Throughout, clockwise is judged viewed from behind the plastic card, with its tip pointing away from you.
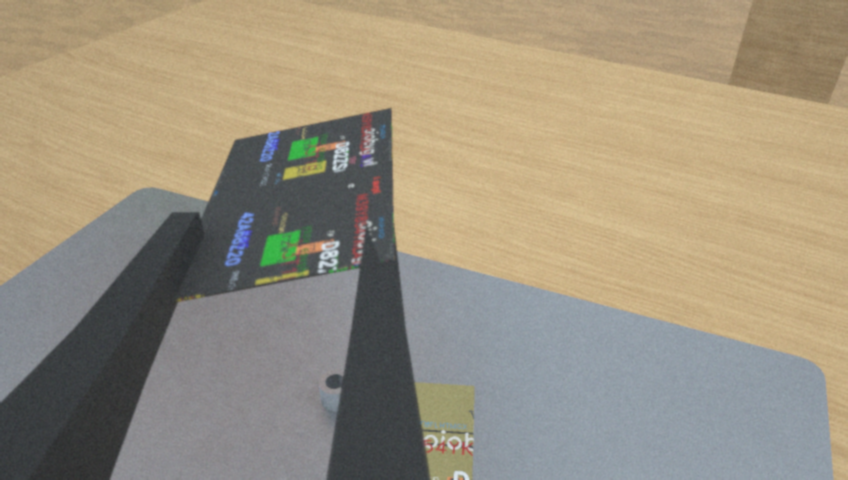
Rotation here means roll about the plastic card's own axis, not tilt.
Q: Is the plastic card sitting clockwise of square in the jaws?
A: no
